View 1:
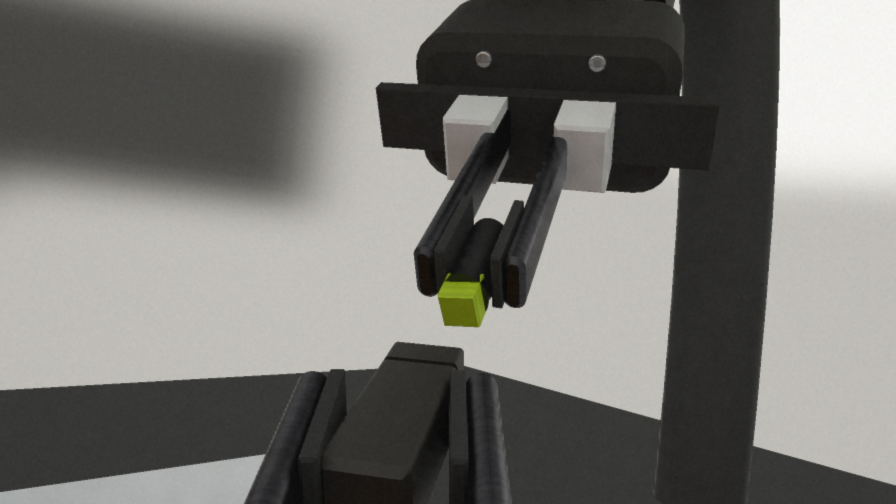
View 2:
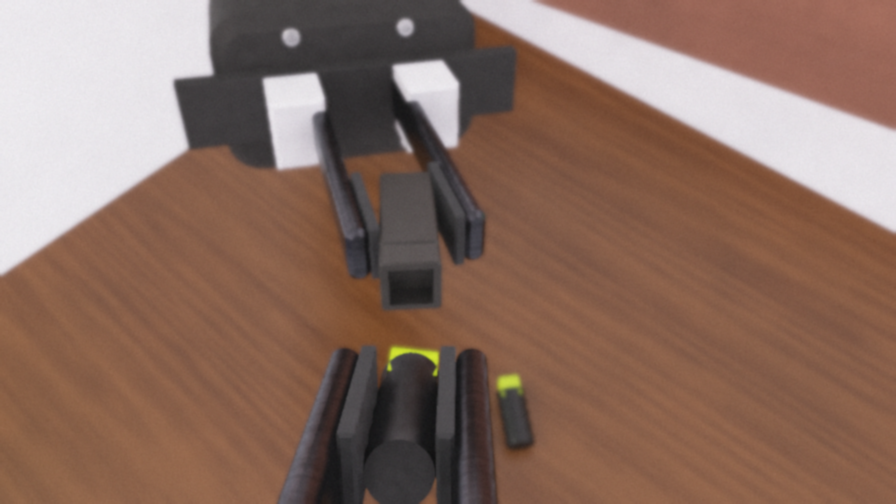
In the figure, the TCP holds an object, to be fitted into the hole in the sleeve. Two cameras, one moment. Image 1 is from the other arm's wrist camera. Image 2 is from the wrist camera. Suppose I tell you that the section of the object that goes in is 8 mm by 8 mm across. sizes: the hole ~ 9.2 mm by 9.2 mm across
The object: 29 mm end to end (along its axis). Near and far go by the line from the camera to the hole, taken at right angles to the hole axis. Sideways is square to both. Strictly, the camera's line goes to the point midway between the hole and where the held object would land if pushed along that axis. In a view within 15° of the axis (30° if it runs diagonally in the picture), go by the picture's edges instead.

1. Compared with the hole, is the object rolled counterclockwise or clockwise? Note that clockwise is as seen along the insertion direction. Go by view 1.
clockwise
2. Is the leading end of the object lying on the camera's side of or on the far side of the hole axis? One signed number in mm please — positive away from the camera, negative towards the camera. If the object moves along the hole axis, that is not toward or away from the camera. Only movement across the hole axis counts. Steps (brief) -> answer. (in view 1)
View 1: tip at (458, 312), hole at (429, 376)
View 2: tip at (412, 369), hole at (411, 287)
Let g be the gap along the axis, d the offset away from view 1's camera, and s the offset to the right in view 1
s ≈ -0.5 mm
In view 1 it looks 14.5 mm out along the axis: 0.51 g - 0.86 d = 14.5
In view 2 it looks 14.2 mm out along the axis: 0.64 g + 0.71 d + 0.3 s = 14.2
Solving: g = 24.8 mm, d = -2.1 mm
Answer: -2.1
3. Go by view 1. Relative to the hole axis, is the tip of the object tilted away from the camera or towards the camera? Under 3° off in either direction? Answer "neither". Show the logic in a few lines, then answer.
Tip at (458, 312)
20 mm back along its center line: (481, 258)
If it were straight, that would be at (474, 280)
The difference has a component of 24.4 px towards the camera
At about 3.98 px/mm, that's 24.4 / 3.98 = 6.1 mm
Its tail end leans asin(6.1 / 20) = 18° that way, so its tip points away from the camera
Answer: away
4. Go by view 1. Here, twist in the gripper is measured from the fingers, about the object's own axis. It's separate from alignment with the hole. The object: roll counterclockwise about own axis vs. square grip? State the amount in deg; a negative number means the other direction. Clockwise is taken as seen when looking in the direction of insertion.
-7
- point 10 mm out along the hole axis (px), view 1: (441, 352)
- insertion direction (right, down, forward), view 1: [-0.20, 0.29, -0.93]
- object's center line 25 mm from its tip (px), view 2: (401, 456)
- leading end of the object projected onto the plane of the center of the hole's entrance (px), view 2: (408, 279)
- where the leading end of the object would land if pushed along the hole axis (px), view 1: (431, 365)
